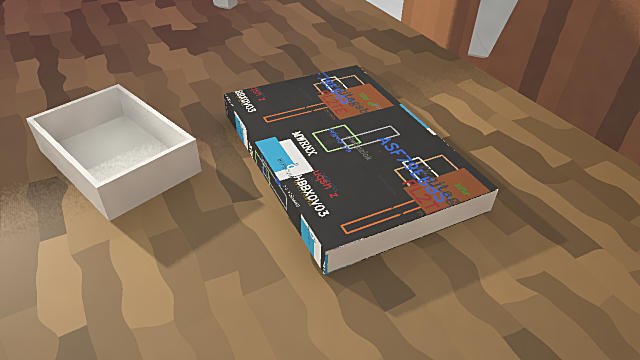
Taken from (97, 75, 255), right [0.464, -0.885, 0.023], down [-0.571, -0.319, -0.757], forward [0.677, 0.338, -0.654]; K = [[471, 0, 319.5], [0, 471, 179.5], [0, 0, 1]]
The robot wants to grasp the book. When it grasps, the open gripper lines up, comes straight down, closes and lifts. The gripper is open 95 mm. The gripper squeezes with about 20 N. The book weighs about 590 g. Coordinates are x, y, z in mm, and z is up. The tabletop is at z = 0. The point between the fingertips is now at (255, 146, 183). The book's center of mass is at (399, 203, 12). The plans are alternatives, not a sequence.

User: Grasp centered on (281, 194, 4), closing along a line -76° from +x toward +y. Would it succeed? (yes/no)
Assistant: no

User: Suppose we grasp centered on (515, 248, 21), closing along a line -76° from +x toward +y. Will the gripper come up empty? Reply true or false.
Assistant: true

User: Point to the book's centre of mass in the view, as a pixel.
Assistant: (344, 146)

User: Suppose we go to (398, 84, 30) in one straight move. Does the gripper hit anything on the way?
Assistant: No
